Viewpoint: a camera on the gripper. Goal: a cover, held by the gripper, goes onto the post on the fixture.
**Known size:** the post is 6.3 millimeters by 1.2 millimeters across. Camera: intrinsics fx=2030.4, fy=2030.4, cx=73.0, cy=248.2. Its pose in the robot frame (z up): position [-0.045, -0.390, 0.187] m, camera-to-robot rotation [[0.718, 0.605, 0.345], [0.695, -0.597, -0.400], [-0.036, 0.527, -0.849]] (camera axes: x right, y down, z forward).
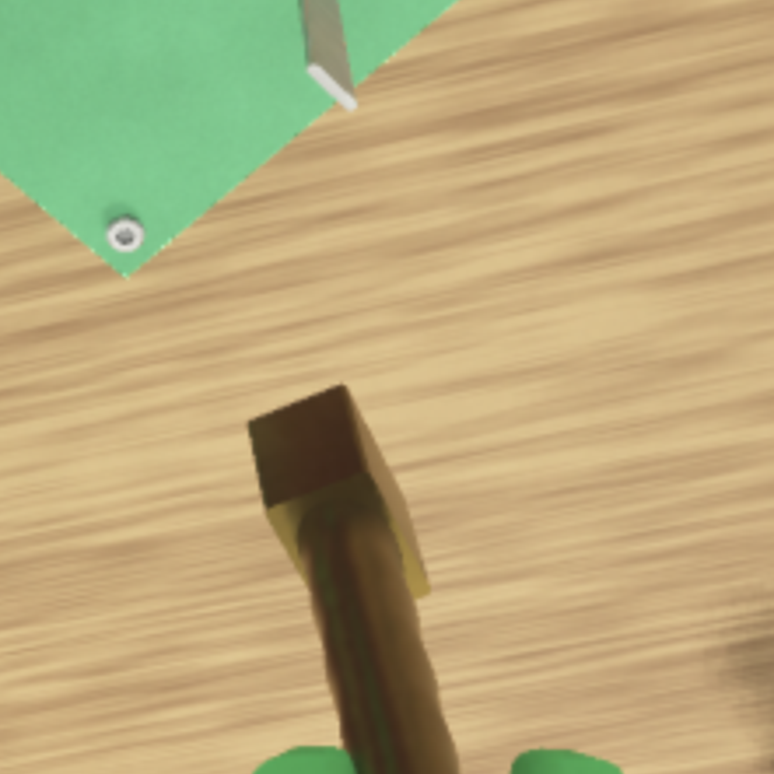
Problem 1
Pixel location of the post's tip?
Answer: [331, 87]

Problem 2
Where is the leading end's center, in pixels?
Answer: [326, 460]

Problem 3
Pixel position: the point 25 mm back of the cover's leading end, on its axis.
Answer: [396, 739]

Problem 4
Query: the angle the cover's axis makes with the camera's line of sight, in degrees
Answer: 43 degrees

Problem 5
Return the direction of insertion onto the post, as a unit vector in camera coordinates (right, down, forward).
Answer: [0.04, -0.53, 0.85]

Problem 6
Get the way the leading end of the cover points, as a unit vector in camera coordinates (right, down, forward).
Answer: [-0.06, -0.58, 0.81]

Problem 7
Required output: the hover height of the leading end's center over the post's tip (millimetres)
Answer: 57.8 mm

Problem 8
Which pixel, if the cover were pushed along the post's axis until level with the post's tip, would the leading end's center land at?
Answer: [283, 80]

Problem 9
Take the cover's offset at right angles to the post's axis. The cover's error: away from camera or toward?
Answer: Toward the camera.

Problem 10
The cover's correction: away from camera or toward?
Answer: Away from the camera.

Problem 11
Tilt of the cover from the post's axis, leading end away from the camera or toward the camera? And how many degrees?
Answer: Toward, 4 degrees

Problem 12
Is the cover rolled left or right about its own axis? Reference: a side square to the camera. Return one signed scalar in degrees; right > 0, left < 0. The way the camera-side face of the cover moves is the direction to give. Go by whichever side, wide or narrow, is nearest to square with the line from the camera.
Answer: -11

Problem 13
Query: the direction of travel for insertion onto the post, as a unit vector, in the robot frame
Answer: [0.00, 0.00, -1.00]

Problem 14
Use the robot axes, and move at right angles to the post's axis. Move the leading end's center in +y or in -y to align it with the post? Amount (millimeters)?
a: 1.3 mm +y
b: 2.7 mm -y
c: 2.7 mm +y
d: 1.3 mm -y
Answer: c

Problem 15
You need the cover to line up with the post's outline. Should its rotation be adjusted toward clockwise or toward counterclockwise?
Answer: It should be adjusted toward counterclockwise.

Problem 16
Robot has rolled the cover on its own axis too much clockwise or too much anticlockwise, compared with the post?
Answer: clockwise

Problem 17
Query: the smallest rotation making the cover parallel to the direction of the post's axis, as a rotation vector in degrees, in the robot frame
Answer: [1, -7, 0]

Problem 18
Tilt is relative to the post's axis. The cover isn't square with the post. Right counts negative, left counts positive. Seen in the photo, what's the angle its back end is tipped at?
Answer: -5°

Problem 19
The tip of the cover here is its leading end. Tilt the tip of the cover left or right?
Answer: Right

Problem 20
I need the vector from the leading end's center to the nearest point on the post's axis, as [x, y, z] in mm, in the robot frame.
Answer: [3.7, 2.7, 0.0]

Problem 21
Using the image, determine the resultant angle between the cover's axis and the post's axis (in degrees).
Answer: 7 degrees
